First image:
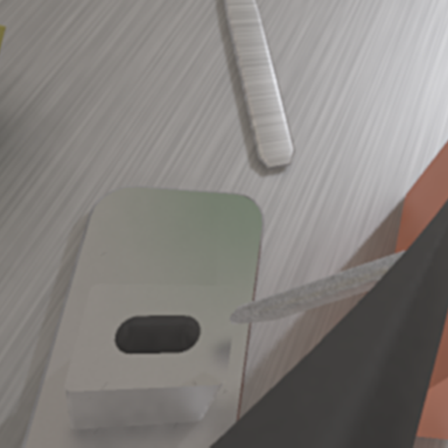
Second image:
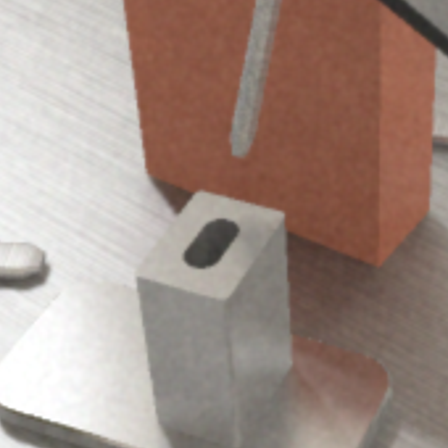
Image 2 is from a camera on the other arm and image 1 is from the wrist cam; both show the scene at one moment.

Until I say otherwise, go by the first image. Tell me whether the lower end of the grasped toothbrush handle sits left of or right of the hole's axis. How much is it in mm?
right, 13.8 mm
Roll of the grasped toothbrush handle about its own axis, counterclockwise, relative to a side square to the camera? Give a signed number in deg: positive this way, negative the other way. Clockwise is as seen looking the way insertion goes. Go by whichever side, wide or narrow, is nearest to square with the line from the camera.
-10
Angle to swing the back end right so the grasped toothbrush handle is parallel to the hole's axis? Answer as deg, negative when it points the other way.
-33
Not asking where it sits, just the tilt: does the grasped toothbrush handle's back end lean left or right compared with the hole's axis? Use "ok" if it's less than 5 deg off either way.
right
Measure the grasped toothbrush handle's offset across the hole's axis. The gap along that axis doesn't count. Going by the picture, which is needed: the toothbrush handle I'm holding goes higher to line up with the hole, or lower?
lower
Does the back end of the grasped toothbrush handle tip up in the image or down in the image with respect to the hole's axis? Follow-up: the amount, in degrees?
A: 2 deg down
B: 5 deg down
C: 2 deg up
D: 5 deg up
D
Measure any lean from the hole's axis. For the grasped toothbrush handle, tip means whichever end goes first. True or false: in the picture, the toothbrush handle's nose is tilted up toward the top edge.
False
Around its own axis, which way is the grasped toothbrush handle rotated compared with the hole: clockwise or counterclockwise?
counterclockwise
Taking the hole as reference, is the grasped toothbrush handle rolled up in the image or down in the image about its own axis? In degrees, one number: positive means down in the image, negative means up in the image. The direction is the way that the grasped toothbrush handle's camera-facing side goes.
13
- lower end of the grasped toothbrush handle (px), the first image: (243,317)
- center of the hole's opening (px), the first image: (158,334)
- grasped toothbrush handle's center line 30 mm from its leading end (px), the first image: (364,278)
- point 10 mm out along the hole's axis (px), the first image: (162,320)
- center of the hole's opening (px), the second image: (211,243)
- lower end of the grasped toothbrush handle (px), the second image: (239,155)
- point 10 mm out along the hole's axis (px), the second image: (207,202)
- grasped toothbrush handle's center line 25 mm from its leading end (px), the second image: (264,24)
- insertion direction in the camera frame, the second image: [-0.01, 0.73, 0.68]
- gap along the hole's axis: 10.9 mm
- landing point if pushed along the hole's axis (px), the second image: (242,199)
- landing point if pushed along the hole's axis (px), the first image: (236,332)
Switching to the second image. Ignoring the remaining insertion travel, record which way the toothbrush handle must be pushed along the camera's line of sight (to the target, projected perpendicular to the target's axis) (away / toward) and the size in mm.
Toward, 12.3 mm
